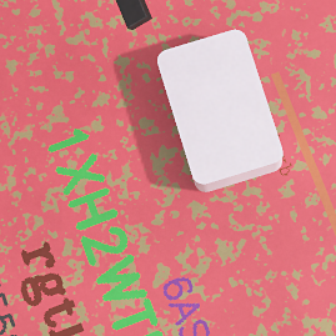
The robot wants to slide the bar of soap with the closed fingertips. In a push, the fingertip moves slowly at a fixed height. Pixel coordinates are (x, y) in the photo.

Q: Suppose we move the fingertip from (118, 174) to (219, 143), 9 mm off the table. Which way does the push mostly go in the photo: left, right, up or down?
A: right

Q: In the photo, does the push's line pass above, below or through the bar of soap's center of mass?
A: Below it

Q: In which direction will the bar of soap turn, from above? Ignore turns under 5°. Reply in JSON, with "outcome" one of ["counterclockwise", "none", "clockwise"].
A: {"outcome": "counterclockwise"}
